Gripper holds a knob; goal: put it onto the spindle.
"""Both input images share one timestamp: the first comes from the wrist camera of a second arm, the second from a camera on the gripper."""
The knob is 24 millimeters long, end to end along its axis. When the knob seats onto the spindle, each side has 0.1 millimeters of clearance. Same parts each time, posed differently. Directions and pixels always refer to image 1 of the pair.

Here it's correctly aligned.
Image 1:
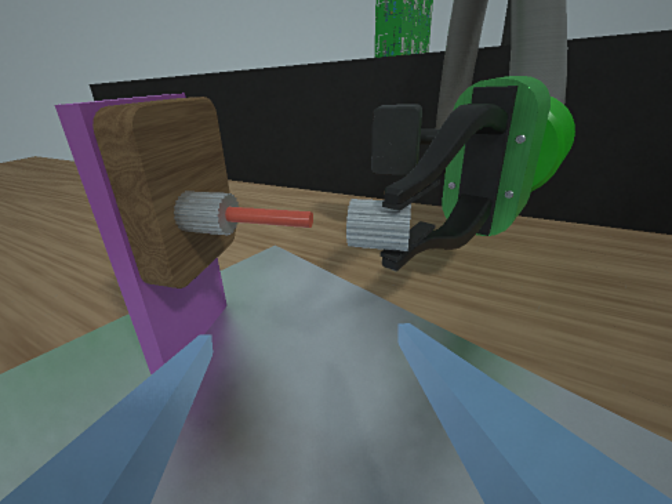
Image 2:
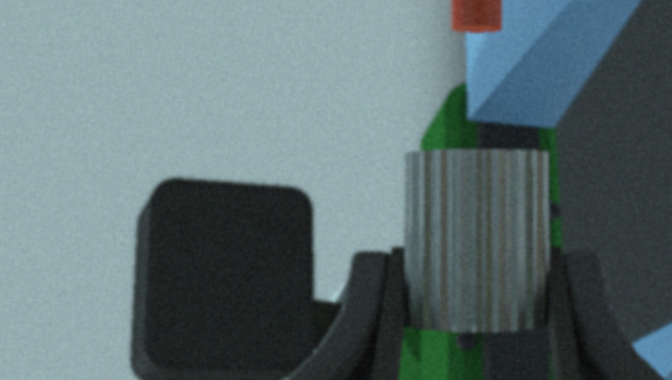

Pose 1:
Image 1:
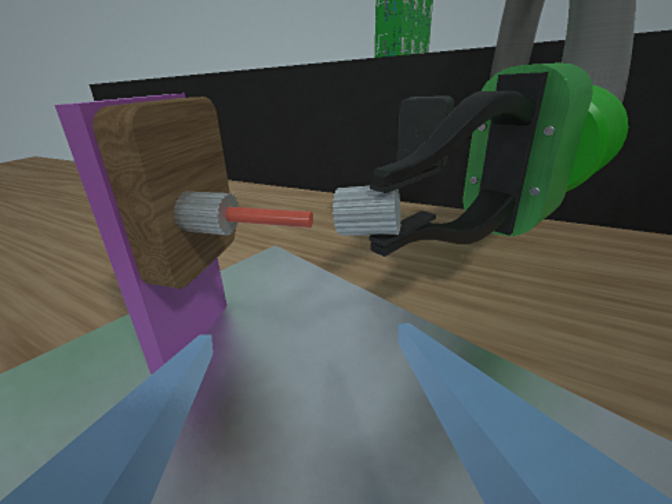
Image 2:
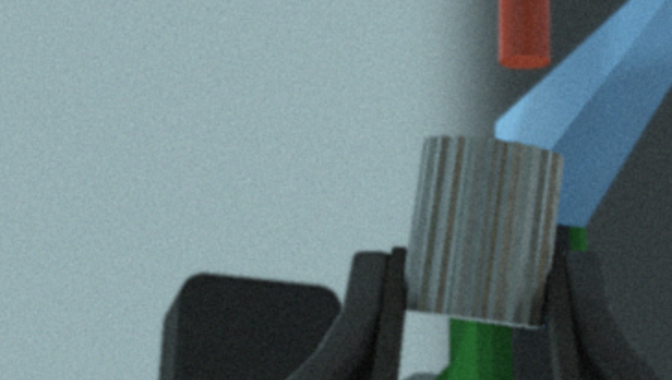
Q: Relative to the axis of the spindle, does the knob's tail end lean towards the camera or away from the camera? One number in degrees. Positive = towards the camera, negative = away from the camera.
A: +5
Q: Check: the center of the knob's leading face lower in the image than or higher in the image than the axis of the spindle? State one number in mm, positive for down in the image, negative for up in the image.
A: -4.3
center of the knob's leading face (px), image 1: (339, 211)
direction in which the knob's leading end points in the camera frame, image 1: [-0.92, 0.04, 0.38]

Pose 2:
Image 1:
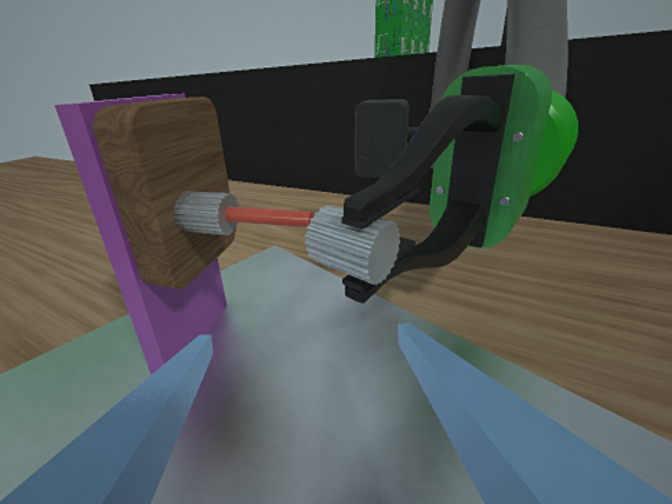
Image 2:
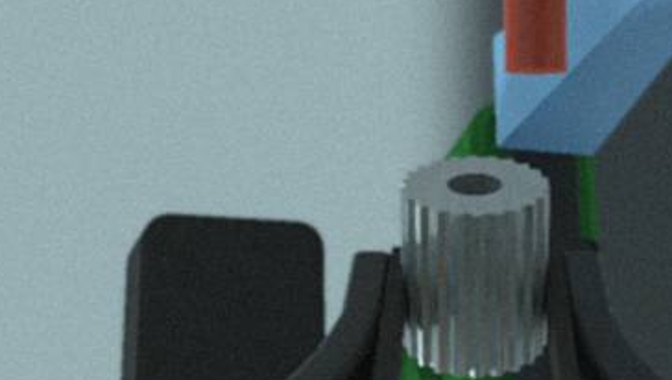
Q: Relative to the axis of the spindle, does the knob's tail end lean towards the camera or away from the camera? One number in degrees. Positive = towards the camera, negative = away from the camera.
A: +22
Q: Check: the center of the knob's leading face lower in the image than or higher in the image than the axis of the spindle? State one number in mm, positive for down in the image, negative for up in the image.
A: +4.9
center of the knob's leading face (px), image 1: (323, 233)
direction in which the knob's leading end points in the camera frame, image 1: [-0.74, -0.23, 0.63]

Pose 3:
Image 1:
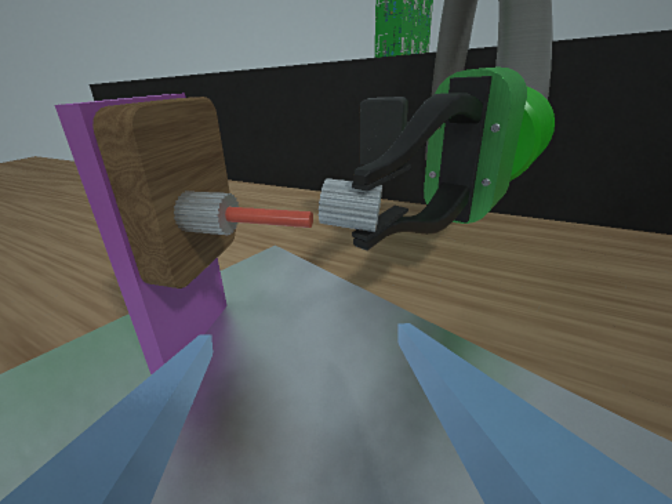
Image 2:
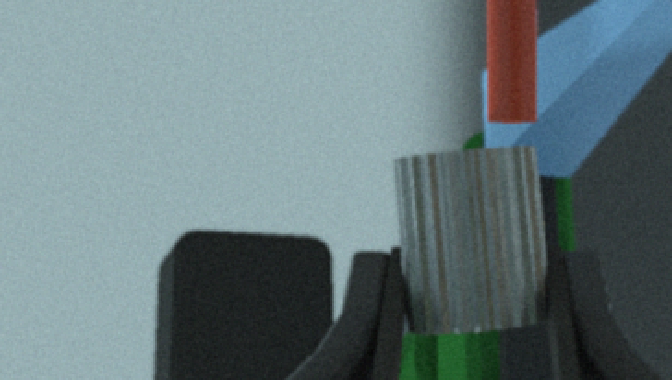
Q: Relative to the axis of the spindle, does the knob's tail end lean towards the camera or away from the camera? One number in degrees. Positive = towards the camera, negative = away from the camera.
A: -2
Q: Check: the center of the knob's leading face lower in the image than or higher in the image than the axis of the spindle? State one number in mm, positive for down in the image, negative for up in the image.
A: -8.6
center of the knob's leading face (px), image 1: (324, 201)
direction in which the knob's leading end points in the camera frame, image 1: [-0.96, -0.15, 0.26]

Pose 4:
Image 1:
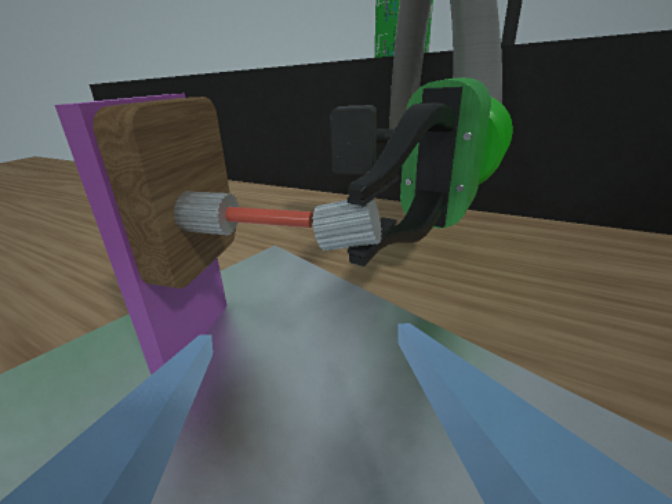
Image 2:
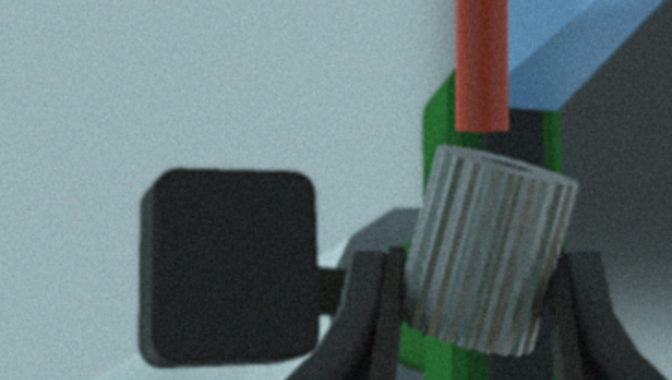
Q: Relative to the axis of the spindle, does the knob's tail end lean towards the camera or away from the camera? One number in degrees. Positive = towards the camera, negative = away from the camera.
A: +7
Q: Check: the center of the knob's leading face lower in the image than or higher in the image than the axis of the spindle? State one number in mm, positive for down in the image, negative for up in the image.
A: +3.3
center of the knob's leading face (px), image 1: (321, 228)
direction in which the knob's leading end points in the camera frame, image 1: [-0.90, 0.17, 0.40]

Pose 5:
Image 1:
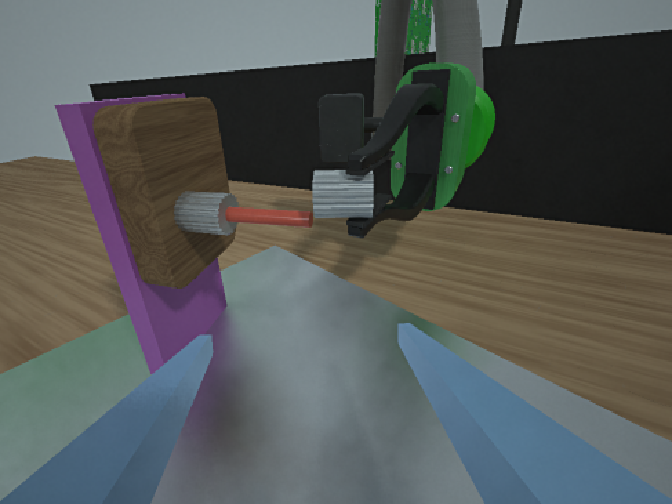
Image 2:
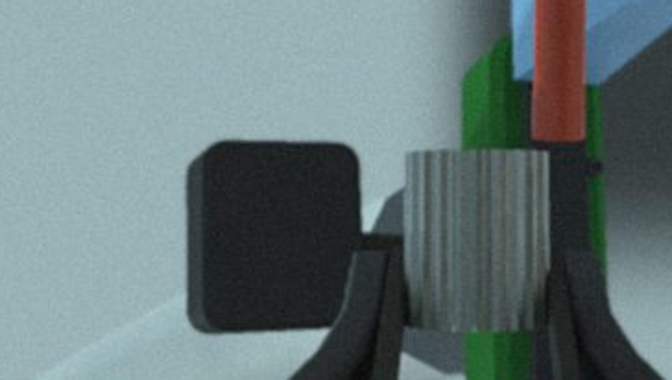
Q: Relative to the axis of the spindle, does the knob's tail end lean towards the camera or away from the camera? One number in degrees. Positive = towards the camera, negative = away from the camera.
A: -10
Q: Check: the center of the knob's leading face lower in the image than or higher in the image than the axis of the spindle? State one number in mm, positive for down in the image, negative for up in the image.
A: -11.1
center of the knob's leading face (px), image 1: (314, 194)
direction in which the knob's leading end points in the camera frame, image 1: [-0.99, 0.00, 0.13]
